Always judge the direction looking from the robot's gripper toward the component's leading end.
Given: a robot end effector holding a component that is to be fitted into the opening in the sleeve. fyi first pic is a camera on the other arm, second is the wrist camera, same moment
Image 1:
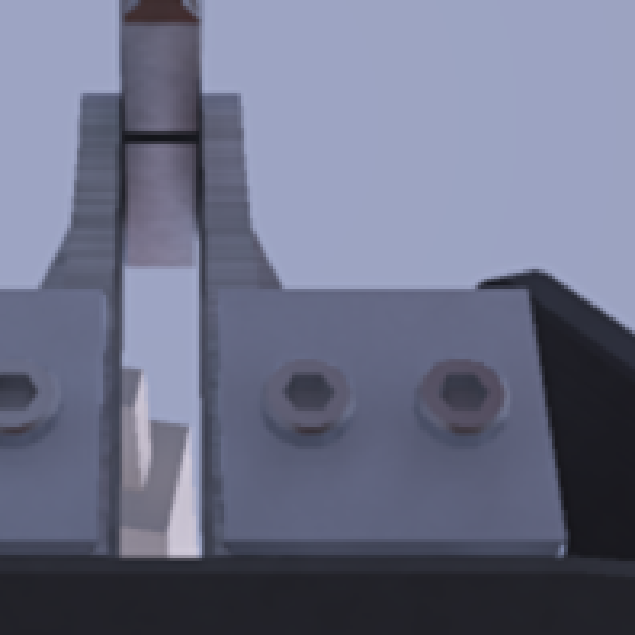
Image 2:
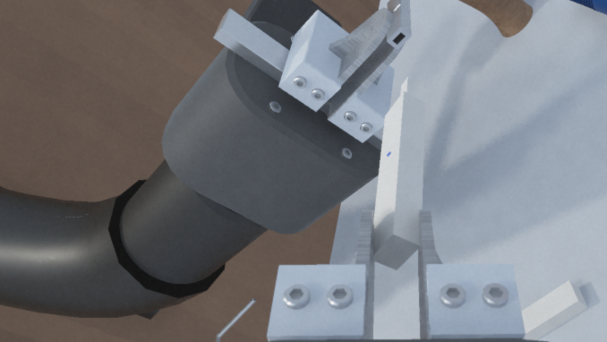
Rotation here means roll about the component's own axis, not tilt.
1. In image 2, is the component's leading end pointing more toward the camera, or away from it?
Away

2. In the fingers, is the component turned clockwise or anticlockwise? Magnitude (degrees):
31 degrees clockwise

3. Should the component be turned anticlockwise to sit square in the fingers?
Yes
